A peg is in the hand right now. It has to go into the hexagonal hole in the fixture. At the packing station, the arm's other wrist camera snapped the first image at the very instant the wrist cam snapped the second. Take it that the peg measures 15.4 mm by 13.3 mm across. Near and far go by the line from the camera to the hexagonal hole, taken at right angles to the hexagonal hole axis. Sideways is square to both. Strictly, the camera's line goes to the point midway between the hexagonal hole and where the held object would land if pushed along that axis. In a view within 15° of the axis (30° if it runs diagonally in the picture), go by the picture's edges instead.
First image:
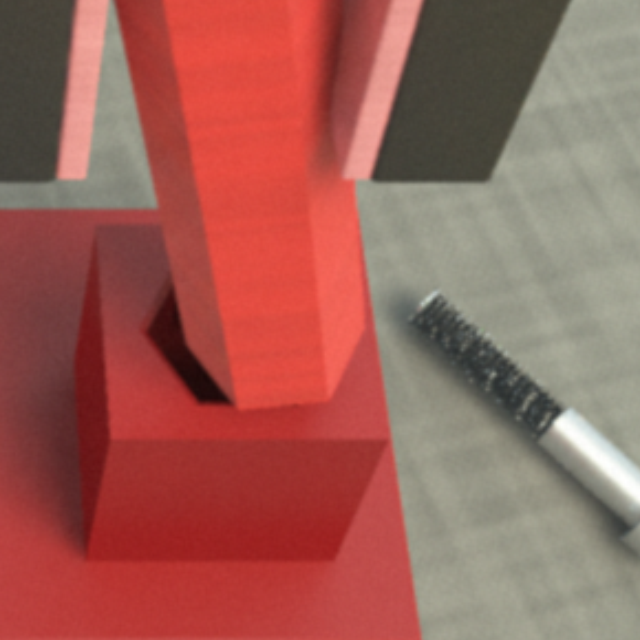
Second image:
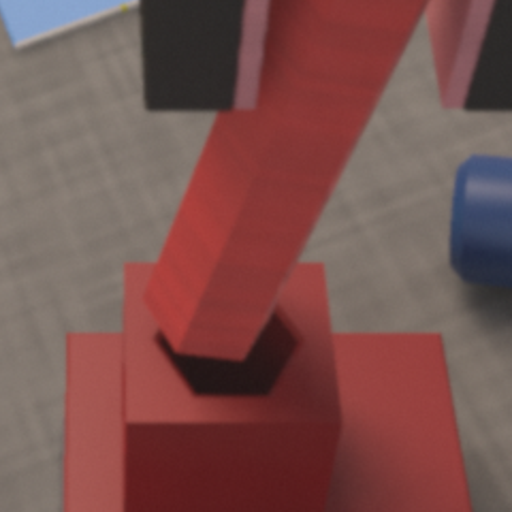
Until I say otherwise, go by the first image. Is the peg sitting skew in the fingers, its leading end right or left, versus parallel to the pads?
right
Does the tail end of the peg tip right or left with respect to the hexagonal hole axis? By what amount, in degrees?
left, 11.1°
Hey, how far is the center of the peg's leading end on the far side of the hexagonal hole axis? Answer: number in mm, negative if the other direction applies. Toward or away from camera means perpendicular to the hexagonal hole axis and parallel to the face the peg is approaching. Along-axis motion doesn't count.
-1.3
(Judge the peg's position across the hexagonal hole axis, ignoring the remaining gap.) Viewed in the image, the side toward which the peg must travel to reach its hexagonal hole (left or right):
Left
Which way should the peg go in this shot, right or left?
It should go left.
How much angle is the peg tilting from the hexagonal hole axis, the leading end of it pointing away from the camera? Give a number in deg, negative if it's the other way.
5.3
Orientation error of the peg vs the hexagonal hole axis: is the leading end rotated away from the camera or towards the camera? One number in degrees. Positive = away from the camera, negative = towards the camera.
5.3
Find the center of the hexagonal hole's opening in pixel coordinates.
x=237, y=328
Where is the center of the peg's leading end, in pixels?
x=275, y=335
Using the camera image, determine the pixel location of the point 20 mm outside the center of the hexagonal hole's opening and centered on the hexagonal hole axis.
x=271, y=211
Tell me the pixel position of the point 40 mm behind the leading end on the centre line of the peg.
x=240, y=90
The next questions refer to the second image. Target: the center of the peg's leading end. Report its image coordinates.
x=206, y=307
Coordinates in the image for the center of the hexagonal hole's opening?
x=228, y=339
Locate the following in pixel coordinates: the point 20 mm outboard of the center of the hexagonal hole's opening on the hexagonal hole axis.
x=239, y=235
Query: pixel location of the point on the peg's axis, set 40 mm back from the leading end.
x=312, y=75
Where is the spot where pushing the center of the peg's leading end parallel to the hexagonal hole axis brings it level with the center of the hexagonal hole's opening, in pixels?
x=205, y=321
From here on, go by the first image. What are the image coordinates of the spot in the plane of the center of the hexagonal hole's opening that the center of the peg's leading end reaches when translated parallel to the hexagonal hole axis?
x=270, y=351
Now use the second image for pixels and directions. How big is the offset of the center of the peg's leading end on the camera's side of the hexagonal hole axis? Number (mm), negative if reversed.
-2.0
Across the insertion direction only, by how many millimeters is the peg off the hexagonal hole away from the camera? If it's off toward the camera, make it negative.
+2.0 mm
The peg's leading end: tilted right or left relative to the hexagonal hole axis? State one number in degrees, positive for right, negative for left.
-12.0
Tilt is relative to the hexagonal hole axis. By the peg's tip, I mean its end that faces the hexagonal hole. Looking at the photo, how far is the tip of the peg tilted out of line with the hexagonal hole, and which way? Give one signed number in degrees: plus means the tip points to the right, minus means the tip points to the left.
-12.0°
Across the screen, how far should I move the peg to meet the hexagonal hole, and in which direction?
2.9 mm to the right
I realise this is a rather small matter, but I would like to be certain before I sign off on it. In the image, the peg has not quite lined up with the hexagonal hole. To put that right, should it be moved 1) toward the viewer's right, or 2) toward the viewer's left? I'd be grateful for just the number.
1
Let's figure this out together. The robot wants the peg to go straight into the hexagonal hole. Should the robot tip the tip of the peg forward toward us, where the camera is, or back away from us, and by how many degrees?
Back away from us, 2.7 degrees.
